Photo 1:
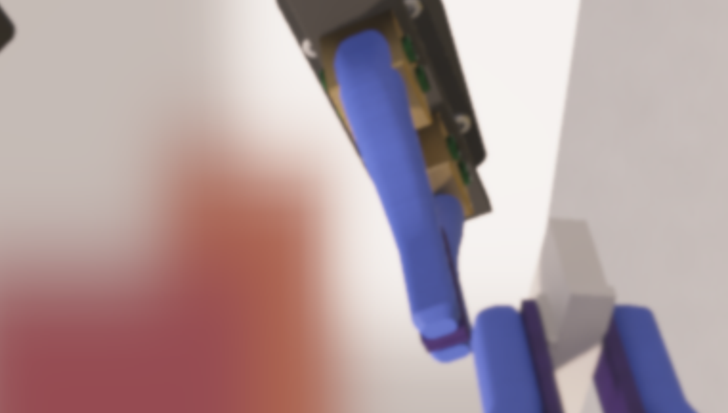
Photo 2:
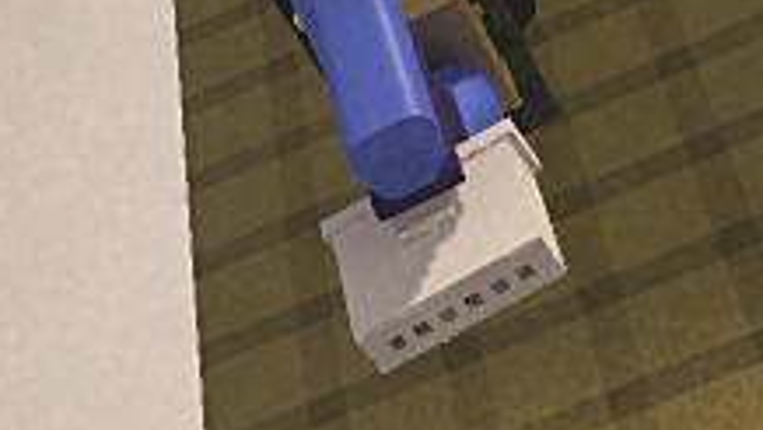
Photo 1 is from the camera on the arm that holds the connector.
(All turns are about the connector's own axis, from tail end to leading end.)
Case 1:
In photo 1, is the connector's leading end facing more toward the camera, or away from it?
Away

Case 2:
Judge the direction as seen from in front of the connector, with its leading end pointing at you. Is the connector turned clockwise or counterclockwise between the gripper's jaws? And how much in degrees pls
5° counterclockwise

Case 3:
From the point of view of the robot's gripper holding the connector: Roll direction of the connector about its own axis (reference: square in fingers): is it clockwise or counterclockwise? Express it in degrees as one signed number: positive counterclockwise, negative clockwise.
-5

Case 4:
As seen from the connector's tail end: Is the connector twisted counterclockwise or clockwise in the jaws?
Clockwise

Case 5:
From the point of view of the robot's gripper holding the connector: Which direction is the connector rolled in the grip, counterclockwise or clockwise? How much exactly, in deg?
5° clockwise
